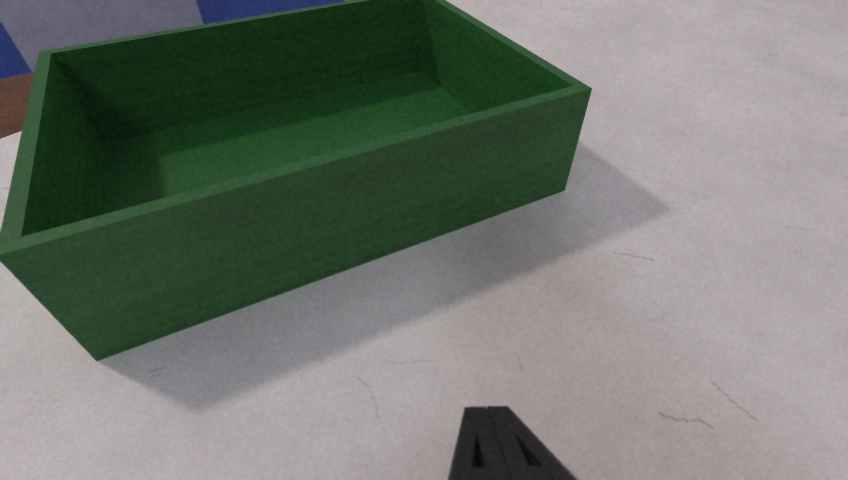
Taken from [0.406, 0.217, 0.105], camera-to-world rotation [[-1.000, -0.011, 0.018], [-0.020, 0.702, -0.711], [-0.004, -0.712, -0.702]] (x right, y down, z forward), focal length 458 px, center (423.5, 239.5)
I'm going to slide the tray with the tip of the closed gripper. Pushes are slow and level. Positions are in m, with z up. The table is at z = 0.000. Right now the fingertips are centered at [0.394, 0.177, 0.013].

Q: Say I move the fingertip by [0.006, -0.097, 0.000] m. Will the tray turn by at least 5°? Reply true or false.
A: true

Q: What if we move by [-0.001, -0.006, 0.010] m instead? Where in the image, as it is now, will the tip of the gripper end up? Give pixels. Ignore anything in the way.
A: [492, 372]
